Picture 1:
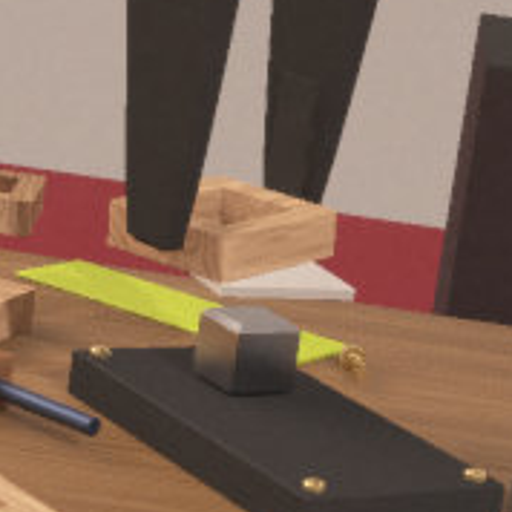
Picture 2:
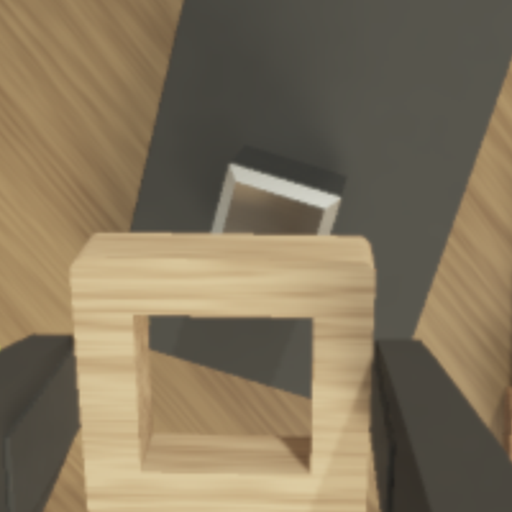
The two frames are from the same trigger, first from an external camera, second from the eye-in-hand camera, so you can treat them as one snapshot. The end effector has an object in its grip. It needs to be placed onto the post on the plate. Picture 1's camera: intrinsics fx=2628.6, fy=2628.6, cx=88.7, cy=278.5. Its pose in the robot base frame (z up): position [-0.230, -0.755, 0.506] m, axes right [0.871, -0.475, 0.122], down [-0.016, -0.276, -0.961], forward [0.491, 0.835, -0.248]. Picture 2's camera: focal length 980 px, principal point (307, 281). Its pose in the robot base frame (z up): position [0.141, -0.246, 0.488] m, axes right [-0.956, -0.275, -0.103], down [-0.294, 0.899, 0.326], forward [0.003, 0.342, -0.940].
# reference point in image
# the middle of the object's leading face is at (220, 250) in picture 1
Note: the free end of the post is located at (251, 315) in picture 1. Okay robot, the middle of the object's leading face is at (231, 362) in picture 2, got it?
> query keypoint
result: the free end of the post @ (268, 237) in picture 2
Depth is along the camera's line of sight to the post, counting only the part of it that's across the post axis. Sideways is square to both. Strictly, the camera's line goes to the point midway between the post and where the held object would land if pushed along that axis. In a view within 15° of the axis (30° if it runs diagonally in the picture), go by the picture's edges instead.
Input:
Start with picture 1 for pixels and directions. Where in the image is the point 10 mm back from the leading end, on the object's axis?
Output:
(222, 214)

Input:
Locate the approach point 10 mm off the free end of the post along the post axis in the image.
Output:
(256, 278)

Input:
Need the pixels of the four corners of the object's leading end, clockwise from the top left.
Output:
(104, 244), (218, 217), (336, 255), (223, 285)

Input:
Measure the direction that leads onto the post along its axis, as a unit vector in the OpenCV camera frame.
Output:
[-0.12, 0.96, 0.25]

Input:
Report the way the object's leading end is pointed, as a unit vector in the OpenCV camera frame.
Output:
[-0.04, 0.95, 0.30]

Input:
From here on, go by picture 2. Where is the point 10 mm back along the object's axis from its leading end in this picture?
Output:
(226, 390)

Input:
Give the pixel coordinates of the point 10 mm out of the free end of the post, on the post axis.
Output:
(259, 255)

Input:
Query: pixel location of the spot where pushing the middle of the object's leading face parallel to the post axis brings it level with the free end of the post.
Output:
(244, 333)

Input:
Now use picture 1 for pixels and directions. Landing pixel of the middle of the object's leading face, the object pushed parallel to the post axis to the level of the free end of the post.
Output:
(214, 295)

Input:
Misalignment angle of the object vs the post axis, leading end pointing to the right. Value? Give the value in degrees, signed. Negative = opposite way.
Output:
4

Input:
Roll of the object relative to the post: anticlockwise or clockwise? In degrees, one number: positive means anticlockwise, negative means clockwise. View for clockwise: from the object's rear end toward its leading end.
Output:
15

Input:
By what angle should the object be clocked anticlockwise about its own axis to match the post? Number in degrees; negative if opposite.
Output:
-15

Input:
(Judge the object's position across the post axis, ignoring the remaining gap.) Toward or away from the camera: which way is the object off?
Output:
Away from the camera

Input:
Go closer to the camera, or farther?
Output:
Closer.

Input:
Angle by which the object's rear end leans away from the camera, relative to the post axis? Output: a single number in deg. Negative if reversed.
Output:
-3

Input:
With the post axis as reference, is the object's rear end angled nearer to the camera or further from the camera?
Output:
Nearer
